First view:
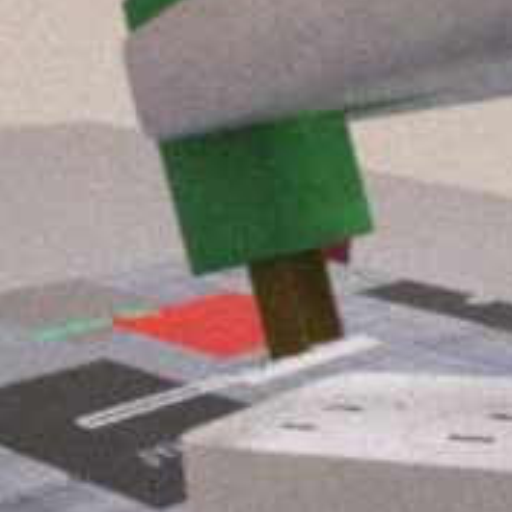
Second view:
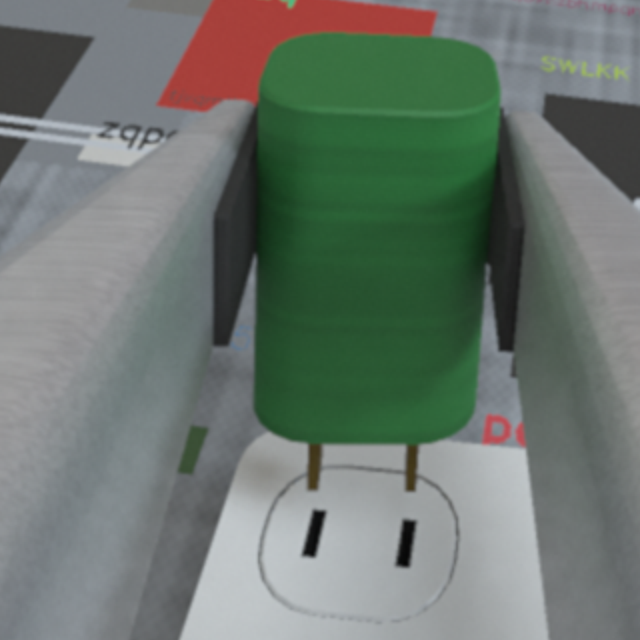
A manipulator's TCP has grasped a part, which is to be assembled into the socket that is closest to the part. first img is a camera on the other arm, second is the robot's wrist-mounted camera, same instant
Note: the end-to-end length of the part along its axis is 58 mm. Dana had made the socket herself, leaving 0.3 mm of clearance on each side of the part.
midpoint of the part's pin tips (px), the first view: (309, 349)
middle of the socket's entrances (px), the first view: (322, 417)
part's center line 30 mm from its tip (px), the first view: (261, 161)
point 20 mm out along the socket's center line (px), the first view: (311, 290)
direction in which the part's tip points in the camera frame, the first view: [0.25, 0.97, 0.04]
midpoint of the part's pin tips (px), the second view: (362, 475)
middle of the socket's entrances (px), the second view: (360, 538)
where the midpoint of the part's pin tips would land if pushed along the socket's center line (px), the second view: (362, 527)
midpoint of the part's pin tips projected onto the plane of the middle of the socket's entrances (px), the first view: (315, 416)
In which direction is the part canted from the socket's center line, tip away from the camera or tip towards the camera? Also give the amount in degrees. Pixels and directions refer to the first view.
towards, 6 degrees
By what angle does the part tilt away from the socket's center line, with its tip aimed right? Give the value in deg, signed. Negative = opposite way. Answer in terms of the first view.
9
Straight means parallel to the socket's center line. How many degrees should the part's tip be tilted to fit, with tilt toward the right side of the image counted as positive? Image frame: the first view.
-9°
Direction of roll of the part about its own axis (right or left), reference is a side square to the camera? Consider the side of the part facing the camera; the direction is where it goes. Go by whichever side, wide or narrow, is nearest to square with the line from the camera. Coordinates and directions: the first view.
left
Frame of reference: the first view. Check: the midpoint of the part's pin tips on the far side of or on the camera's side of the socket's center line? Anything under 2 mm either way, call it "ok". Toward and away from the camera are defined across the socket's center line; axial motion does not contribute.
ok
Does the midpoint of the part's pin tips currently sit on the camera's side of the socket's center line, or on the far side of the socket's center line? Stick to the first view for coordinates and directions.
far side
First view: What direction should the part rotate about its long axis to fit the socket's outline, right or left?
left
